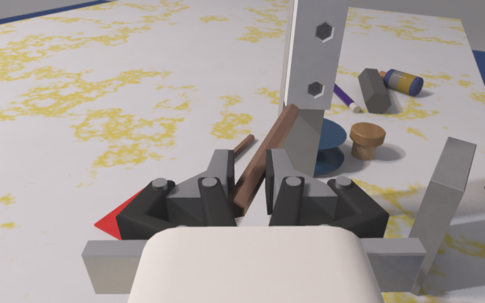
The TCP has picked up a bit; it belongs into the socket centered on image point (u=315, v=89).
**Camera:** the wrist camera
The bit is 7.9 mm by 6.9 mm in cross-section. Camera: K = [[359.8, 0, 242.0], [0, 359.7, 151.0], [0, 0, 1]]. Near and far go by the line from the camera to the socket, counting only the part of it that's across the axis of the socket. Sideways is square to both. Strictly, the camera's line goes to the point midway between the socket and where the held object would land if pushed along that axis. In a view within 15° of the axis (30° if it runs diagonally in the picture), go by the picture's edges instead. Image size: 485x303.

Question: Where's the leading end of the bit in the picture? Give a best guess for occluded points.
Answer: (292, 110)
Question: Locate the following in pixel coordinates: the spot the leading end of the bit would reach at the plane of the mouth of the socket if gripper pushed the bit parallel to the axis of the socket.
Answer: (288, 97)
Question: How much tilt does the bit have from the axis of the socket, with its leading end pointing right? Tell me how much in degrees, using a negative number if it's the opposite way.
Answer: 18
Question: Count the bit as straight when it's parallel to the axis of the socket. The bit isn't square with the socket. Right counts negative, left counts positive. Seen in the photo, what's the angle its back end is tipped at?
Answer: 18°
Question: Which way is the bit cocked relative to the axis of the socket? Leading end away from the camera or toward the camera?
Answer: away
